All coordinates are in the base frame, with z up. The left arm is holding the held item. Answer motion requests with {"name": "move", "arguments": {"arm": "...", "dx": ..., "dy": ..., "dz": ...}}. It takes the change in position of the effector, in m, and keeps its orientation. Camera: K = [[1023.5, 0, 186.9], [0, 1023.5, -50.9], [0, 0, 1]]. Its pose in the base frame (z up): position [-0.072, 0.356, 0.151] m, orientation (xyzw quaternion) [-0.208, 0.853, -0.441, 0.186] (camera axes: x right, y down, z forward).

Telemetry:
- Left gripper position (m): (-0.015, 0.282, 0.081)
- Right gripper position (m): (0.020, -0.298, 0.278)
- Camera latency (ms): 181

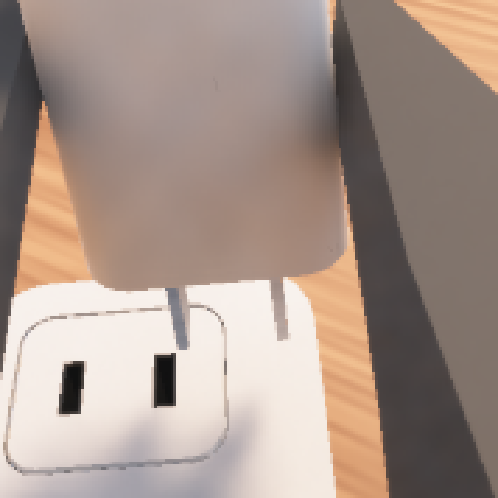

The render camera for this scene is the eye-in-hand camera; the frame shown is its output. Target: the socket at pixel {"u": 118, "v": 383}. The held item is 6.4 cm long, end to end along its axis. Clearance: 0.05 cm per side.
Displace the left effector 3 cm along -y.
{"name": "move", "arguments": {"arm": "left", "dx": 0.000, "dy": -0.030, "dz": 0.000}}
